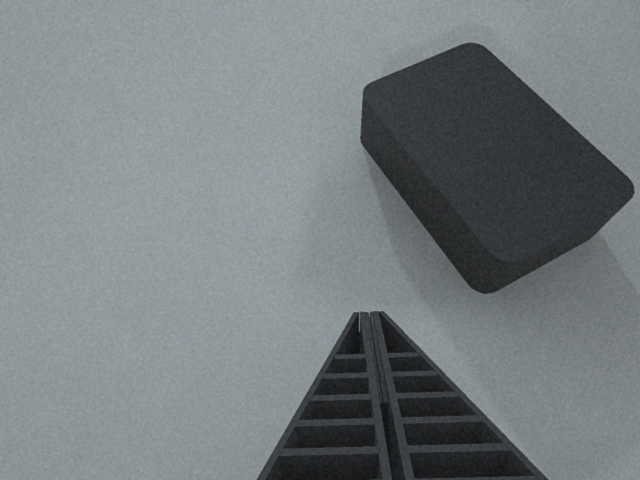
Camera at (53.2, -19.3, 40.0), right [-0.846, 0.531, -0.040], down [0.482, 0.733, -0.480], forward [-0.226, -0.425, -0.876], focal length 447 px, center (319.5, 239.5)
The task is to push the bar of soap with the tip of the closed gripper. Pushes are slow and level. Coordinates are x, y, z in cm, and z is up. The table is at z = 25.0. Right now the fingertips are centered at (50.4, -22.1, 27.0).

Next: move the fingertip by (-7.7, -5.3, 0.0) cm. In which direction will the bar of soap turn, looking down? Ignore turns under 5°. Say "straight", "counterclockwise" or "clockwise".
clockwise
